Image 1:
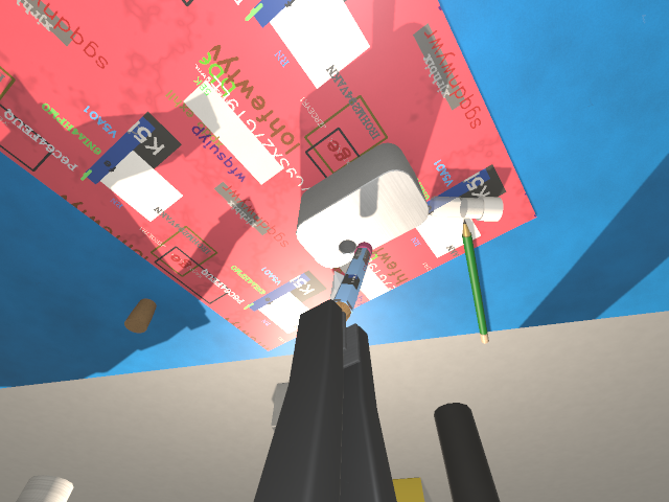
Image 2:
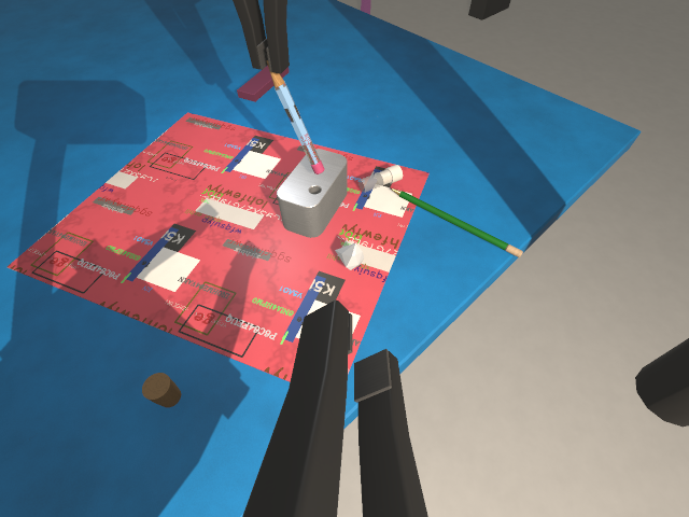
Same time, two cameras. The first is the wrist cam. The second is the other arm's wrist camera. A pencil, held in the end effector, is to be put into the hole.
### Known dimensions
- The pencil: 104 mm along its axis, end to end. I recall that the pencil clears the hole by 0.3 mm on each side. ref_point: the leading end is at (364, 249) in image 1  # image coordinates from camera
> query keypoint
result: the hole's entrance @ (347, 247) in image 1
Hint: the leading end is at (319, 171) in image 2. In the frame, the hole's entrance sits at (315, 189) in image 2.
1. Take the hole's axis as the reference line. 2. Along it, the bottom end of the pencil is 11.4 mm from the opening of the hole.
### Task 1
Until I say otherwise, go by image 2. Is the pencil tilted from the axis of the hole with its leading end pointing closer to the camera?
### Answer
Yes
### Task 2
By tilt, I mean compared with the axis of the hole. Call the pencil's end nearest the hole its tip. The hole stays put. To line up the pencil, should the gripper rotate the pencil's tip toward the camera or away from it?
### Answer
Rotate the tip 11° away from the camera.
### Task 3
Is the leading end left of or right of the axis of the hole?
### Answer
Right
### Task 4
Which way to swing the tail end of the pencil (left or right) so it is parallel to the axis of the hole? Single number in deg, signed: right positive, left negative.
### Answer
18
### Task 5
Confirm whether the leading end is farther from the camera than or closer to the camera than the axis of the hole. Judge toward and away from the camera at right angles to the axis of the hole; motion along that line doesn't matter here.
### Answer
Farther
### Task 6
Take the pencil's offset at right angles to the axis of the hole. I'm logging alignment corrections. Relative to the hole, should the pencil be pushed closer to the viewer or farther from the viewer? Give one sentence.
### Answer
It should be pushed closer to the viewer.
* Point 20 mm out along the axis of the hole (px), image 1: (348, 267)
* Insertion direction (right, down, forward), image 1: [0.00, -0.60, 0.80]
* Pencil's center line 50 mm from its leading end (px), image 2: (296, 120)
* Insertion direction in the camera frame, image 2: [-0.01, 0.59, 0.80]
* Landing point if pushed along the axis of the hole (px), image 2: (320, 181)
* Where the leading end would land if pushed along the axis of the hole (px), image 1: (363, 238)
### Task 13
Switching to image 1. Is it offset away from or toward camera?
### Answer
Toward
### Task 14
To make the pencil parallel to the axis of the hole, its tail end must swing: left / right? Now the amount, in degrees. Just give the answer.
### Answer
Right, 10 degrees
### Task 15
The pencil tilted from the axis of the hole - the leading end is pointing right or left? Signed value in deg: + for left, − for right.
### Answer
-10
